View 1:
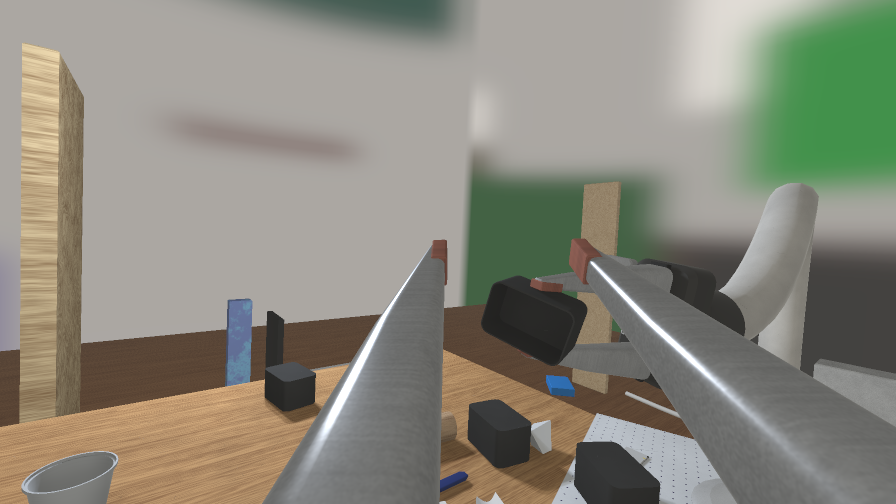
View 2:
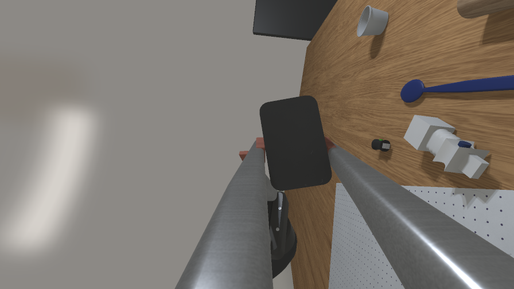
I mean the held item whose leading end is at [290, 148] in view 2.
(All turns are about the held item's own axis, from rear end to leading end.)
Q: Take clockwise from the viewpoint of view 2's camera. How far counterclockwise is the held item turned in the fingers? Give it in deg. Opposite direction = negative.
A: 8
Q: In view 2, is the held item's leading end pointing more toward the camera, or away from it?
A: away
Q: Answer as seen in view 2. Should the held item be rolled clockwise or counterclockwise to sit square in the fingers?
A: clockwise
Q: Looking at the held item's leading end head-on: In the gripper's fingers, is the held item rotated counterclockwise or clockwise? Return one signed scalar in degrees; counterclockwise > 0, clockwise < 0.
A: -8
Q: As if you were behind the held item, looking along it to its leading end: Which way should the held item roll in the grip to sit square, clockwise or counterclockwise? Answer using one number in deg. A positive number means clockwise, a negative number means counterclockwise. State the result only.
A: 8
